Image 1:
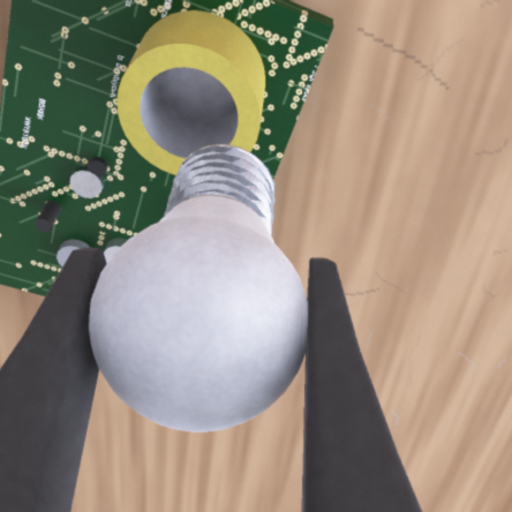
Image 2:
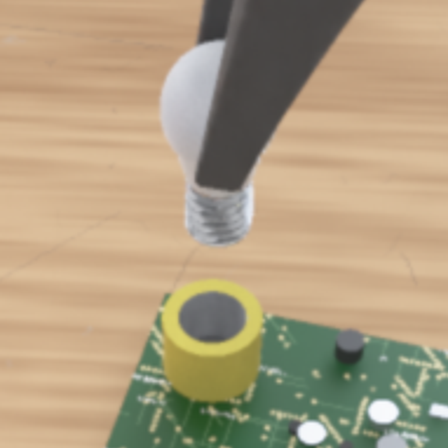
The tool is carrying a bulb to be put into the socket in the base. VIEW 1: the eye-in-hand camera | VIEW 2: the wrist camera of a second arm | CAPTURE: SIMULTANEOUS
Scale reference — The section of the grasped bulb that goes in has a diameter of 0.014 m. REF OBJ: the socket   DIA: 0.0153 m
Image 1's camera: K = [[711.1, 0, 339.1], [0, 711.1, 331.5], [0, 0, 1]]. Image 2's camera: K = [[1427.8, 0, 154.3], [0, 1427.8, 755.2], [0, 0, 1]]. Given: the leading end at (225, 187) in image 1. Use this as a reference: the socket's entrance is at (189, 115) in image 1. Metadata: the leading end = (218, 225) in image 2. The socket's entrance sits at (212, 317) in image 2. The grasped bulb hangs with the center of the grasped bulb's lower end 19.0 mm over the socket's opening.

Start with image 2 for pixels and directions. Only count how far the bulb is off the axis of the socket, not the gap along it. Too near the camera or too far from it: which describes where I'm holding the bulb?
Too far from it.
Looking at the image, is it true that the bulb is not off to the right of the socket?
No
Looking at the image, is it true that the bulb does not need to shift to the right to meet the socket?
Yes
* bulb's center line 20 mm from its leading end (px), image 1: (210, 273)
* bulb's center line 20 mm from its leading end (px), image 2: (219, 147)
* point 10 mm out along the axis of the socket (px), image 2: (212, 283)
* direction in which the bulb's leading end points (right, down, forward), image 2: [0.03, 0.45, 0.89]
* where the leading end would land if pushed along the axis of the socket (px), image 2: (217, 291)
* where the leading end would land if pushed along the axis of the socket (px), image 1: (236, 126)
